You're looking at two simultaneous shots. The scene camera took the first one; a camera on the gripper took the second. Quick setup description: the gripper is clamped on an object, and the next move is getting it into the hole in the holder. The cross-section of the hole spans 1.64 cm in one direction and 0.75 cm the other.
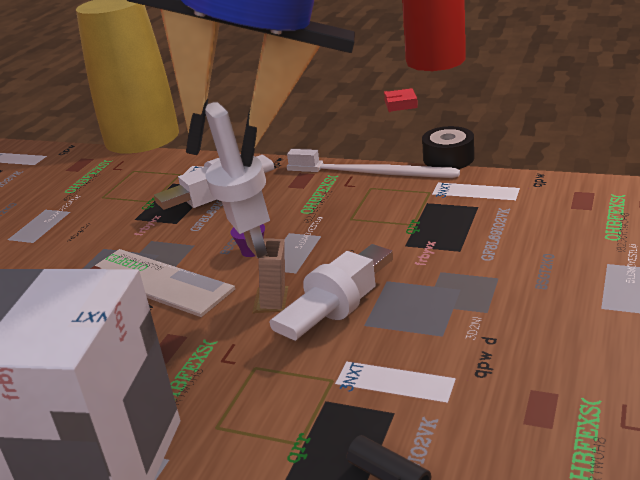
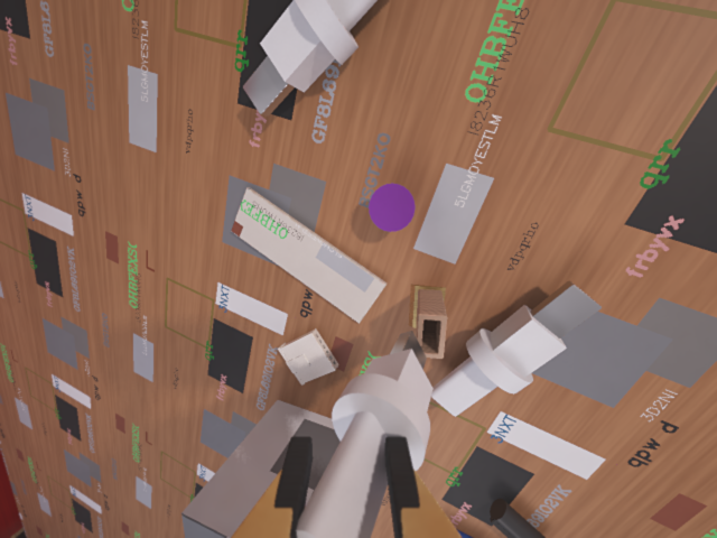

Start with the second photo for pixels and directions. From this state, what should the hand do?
Tilt the object's back end 12° to the right and 3° nearer to the camera, pivoting on its leading end. Twist it 29° clockwise, as seen from its back end. Move the object 7.5 mm to the right and 3.6 mm nearer to the camera. Then slide it straight in.
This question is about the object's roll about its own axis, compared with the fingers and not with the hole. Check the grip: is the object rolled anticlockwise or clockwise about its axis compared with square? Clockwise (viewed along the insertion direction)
Anticlockwise
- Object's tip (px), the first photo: (257, 250)
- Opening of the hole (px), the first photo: (271, 248)
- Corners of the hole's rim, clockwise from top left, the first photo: (266, 240), (280, 240), (277, 256), (263, 256)
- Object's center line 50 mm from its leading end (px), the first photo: (234, 172)
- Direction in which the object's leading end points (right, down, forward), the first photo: [0.19, 0.80, 0.56]
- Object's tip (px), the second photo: (413, 345)
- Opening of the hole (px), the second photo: (430, 337)
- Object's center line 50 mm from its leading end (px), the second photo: (377, 432)
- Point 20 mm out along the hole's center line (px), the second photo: (432, 362)
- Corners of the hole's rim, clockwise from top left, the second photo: (423, 319), (441, 321), (438, 354), (421, 352)
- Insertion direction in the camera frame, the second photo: [0.20, -0.32, 0.93]
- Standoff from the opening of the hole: 1.0 mm
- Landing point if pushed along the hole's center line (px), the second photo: (413, 344)
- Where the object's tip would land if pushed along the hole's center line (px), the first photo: (257, 252)
